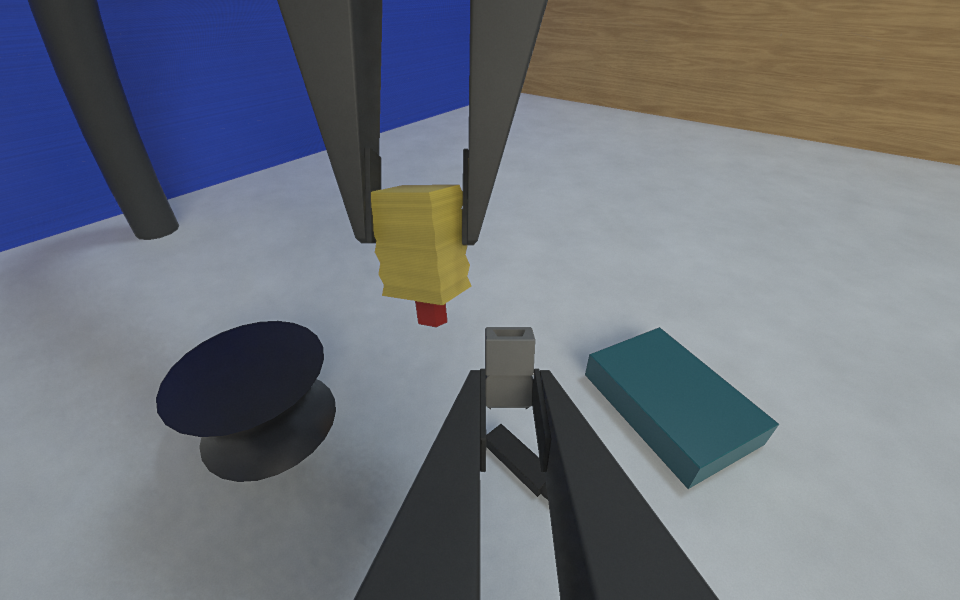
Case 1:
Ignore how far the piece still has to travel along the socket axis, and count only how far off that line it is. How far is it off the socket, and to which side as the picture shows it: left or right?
23.6 mm to the left

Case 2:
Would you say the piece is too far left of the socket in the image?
Yes

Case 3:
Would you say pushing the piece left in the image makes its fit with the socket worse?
Yes

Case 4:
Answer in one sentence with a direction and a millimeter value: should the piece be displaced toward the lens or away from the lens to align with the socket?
It should be displaced 6.8 mm toward the lens.

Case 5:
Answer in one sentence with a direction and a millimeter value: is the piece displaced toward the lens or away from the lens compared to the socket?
It is displaced 6.8 mm away from the lens.

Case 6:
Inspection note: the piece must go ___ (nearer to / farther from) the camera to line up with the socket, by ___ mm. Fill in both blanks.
Nearer to, 6.8 mm

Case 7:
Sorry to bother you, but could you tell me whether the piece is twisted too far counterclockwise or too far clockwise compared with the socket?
Clockwise

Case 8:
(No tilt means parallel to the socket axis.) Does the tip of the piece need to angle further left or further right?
Further left

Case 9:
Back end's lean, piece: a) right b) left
b
